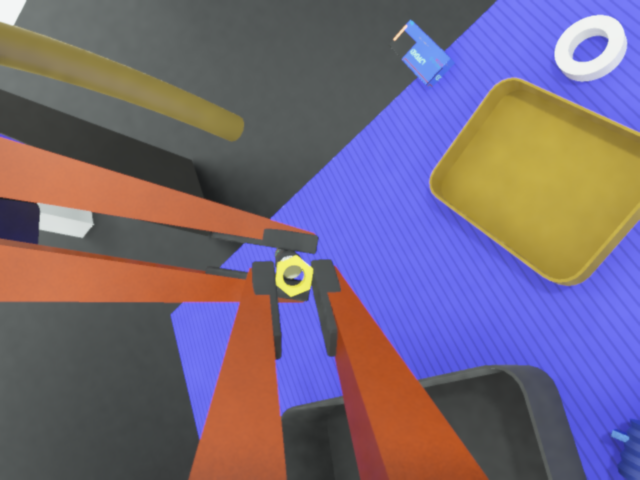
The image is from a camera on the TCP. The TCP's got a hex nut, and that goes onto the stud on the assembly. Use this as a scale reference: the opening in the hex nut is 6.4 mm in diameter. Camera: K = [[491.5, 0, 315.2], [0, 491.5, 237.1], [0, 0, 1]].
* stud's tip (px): (291, 268)
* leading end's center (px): (292, 274)
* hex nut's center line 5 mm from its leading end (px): (294, 276)
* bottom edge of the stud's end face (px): (291, 278)
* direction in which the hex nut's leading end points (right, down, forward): [-0.13, 0.00, 0.99]
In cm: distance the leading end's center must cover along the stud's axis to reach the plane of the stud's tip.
Can't tell exactly when looking along the axis: roughly 0.00 to 0.50 cm. A look from the side would help.
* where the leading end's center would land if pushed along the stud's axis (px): (292, 274)
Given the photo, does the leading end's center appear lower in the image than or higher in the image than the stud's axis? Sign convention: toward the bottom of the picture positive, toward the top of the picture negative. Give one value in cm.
0.19
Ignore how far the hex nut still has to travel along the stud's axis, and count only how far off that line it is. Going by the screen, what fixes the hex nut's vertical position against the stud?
Bring it higher
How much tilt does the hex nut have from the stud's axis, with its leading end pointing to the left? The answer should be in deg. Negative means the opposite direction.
3
